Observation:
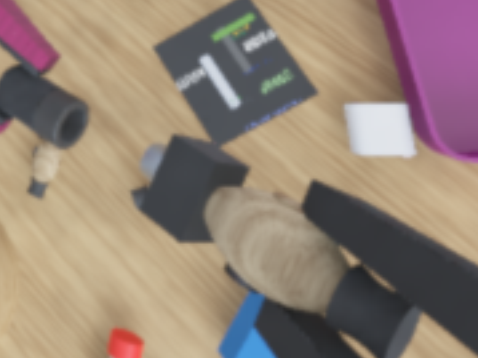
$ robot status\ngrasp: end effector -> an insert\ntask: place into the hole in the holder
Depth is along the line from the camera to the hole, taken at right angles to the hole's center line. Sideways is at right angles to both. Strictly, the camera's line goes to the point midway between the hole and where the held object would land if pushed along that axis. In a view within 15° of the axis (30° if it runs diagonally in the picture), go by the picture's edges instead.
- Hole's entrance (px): (73, 125)
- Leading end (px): (151, 158)
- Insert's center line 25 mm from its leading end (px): (249, 227)
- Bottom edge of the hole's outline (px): (63, 142)
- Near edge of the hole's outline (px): (64, 120)
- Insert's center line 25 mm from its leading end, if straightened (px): (256, 222)
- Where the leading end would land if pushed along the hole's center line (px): (75, 111)
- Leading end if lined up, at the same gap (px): (148, 174)

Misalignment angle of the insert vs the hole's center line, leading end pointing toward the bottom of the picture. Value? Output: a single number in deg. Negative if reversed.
-3

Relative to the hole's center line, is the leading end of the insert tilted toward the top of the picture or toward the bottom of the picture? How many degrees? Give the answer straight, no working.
Up, 3 degrees

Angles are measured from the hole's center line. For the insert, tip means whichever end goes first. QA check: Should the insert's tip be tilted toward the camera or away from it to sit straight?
The tip should be tilted 4° toward the camera.

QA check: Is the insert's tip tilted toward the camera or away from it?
The tip is tilted 4° away from the camera.

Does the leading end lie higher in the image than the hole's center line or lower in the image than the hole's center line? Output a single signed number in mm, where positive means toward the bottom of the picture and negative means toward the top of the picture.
-3.6

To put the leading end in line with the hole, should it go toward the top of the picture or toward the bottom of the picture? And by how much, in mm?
Down, 3.6 mm
